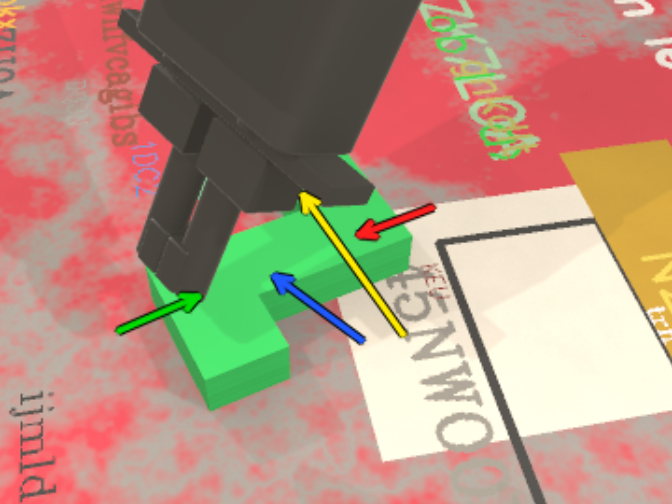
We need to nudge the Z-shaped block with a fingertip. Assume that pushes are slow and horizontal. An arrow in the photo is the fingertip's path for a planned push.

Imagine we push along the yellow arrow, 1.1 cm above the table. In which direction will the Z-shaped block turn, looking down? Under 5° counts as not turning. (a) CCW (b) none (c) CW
a
